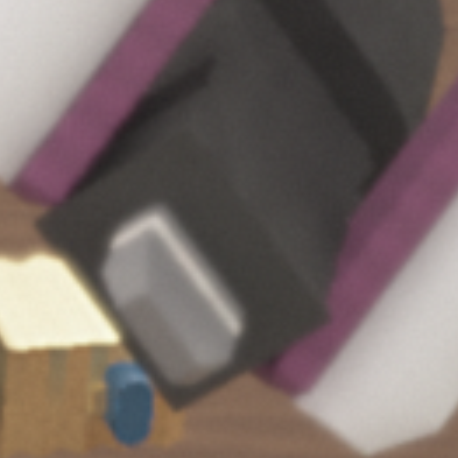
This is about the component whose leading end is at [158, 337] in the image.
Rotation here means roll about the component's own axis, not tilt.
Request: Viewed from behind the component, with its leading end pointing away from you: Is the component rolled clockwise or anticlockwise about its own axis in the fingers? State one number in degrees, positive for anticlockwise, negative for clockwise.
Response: 17
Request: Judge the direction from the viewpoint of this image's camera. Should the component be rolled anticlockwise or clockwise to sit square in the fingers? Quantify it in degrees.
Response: 17° anticlockwise
